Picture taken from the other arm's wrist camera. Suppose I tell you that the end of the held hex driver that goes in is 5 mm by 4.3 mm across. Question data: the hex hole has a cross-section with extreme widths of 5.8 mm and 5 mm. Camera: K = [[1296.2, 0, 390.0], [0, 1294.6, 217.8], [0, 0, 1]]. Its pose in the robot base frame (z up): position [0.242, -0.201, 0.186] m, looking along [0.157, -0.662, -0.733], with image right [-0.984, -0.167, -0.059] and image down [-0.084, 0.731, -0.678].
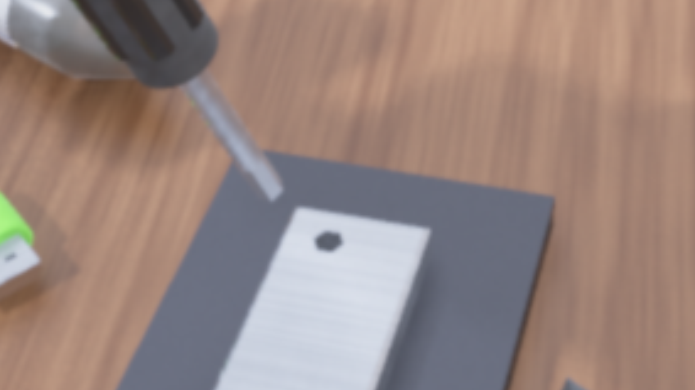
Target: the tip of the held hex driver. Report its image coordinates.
(270, 190)

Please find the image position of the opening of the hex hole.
(328, 241)

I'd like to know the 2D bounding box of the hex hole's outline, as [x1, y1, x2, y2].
[313, 230, 343, 252]

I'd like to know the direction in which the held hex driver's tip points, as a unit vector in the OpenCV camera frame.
[0.28, 0.50, 0.82]

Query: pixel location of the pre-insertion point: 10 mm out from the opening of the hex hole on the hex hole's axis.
(323, 202)

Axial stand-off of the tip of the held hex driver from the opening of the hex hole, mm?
11.6 mm

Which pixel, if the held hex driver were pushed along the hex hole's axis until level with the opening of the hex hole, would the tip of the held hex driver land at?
(278, 235)

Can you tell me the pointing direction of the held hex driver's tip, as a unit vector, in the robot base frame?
[-0.19, -0.22, -0.96]

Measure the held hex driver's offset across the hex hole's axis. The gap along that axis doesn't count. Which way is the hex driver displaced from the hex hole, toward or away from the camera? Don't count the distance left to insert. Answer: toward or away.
away

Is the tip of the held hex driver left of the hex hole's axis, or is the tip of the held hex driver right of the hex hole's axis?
left

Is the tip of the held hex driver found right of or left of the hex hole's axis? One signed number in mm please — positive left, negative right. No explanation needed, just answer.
8.5

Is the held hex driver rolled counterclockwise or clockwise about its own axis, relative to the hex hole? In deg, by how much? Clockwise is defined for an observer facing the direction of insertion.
Hard to tell from this view: somewhere between 25° clockwise and 3° counterclockwise. I'd look again from closer, or from another side.

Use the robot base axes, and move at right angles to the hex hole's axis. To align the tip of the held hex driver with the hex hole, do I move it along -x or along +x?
-x

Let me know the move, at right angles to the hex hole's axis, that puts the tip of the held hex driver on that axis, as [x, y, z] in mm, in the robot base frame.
[-9.2, 0.5, 0.0]

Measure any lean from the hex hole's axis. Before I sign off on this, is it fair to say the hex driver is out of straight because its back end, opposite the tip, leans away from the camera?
No

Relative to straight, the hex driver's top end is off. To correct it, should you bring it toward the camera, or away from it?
away

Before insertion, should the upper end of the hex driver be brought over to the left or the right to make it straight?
right

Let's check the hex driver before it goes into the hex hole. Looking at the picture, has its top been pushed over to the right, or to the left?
Left

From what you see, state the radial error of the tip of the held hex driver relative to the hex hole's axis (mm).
9.2
